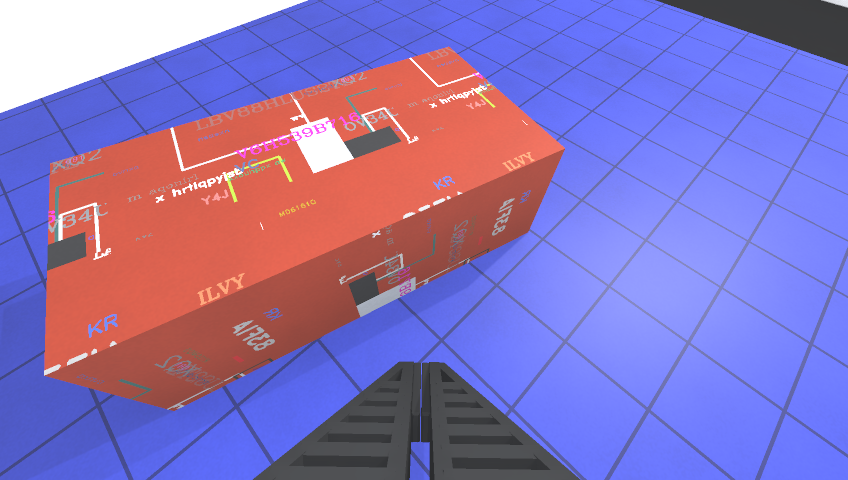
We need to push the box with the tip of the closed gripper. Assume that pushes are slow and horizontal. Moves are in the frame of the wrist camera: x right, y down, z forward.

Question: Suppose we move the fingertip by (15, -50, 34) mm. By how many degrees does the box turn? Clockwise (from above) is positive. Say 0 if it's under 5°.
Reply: -18

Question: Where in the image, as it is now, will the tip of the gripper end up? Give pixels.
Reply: (464, 199)
